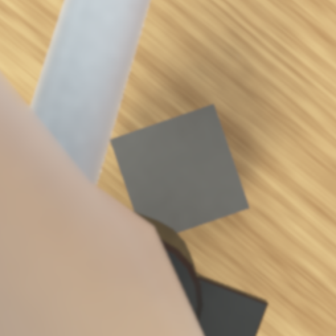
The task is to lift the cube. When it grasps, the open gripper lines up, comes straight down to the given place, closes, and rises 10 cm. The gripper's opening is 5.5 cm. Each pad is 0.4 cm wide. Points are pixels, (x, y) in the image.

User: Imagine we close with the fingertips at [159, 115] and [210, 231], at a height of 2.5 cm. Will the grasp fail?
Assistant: No.
